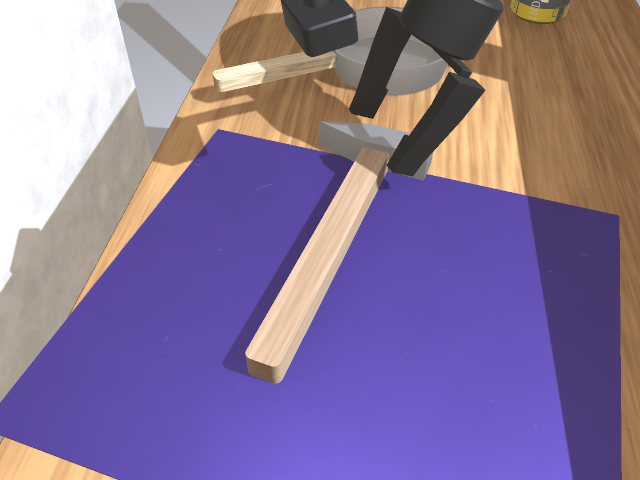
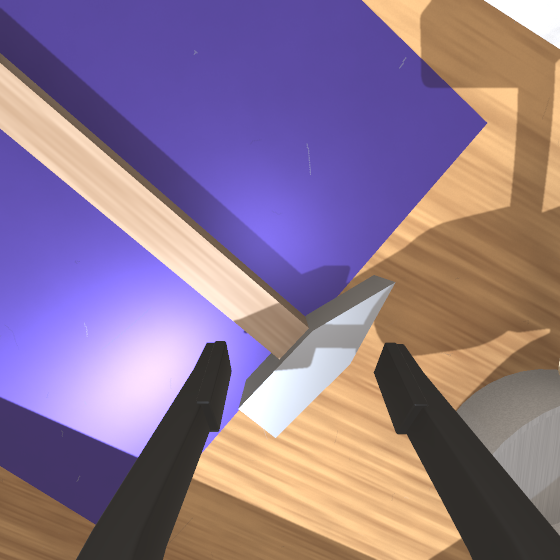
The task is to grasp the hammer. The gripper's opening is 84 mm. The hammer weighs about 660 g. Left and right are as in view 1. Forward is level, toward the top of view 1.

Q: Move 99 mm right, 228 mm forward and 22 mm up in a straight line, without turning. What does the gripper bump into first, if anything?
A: The hammer
